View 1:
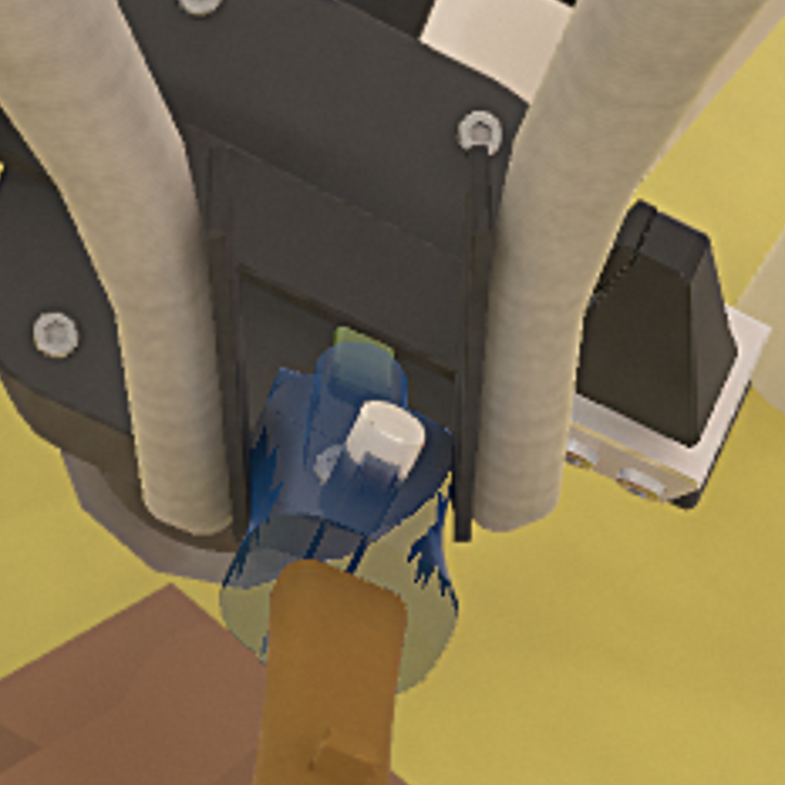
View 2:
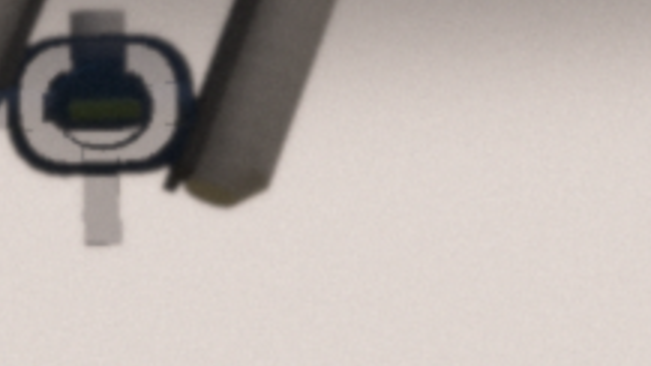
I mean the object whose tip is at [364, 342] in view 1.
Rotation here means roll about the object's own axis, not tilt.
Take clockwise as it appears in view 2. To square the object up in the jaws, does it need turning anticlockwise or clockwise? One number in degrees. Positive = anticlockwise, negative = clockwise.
-25

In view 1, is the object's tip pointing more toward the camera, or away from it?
Away
